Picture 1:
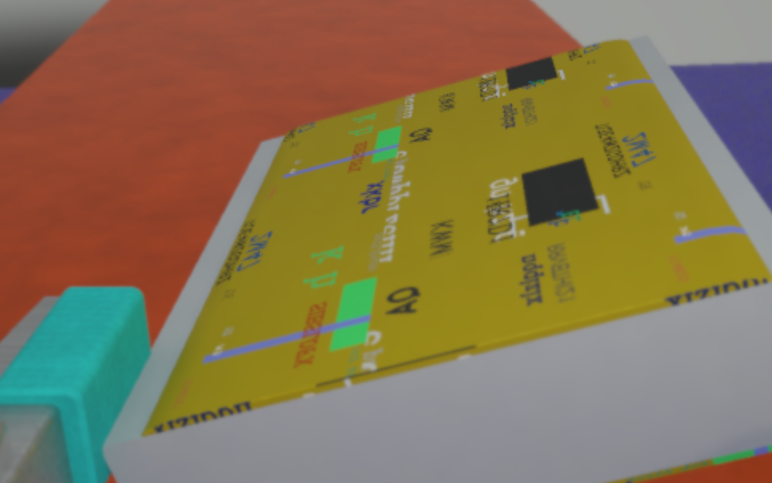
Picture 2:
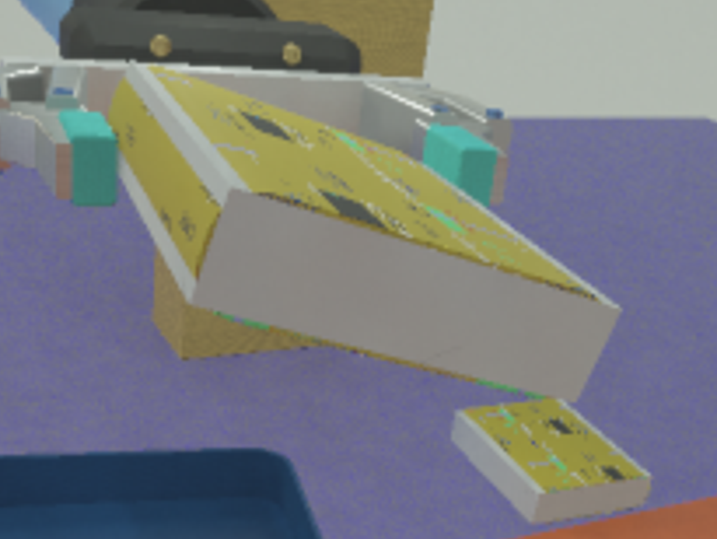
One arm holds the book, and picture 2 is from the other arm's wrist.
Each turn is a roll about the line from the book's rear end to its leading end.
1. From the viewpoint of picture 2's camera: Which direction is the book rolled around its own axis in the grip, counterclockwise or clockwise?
clockwise
